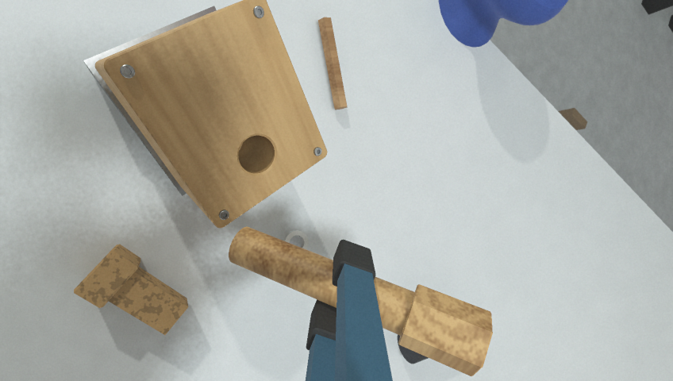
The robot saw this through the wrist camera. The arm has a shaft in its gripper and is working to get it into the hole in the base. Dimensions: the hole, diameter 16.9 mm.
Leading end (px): (240, 244)
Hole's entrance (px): (257, 155)
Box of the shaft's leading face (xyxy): [228, 226, 252, 262]
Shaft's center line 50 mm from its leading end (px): (350, 289)
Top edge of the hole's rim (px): (256, 135)
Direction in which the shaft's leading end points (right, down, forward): [-0.91, -0.30, 0.28]
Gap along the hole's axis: 11 mm
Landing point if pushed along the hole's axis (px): (231, 234)

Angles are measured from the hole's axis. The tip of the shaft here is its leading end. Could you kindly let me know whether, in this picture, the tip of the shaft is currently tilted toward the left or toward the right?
The tip is tilted toward the left.

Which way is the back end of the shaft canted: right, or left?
It's canted right.

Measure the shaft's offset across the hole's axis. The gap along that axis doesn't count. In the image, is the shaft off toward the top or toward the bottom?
Bottom

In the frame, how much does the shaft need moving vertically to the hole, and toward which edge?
34 mm, toward the top edge

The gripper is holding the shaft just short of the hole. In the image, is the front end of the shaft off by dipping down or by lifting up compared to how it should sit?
up

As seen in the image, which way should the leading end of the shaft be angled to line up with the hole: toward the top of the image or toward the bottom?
bottom
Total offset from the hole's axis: 37 mm
